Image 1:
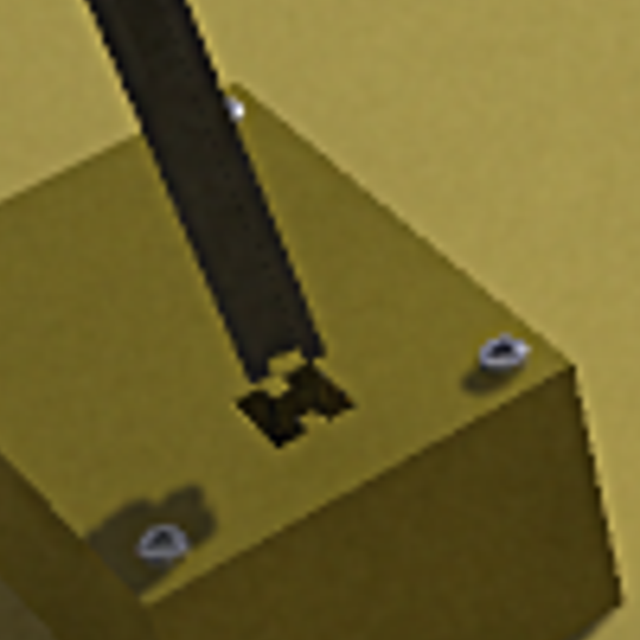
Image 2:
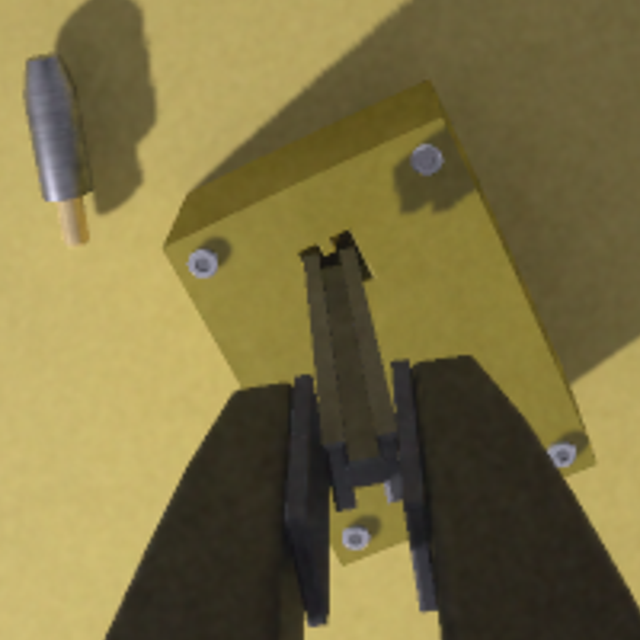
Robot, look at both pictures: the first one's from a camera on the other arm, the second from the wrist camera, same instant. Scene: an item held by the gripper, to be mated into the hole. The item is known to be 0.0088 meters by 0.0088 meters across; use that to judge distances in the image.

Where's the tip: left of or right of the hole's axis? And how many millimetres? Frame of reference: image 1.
Right, 0.3 mm
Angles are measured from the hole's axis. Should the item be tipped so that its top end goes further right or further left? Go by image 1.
right
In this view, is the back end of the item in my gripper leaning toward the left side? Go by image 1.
Yes
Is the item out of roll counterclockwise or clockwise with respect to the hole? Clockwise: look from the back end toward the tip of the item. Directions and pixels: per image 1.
Clockwise
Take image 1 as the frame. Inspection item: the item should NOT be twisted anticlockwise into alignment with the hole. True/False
False
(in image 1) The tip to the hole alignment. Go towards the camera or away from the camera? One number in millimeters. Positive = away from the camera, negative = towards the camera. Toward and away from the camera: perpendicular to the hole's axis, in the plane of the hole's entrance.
1.0
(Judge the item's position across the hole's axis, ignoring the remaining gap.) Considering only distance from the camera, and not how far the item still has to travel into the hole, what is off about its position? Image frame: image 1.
It is too close to the camera
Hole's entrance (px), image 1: (293, 403)
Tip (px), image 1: (279, 348)
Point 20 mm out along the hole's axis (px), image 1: (247, 255)
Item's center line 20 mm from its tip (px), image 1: (219, 202)
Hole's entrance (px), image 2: (336, 265)
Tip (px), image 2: (333, 275)
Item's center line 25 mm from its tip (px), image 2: (341, 323)
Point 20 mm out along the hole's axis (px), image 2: (334, 305)
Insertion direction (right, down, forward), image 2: [0.07, -0.52, 0.85]
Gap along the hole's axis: 8.4 mm
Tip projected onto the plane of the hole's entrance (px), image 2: (334, 259)
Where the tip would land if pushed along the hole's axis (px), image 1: (298, 408)
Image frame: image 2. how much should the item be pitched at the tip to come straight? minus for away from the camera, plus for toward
+3°
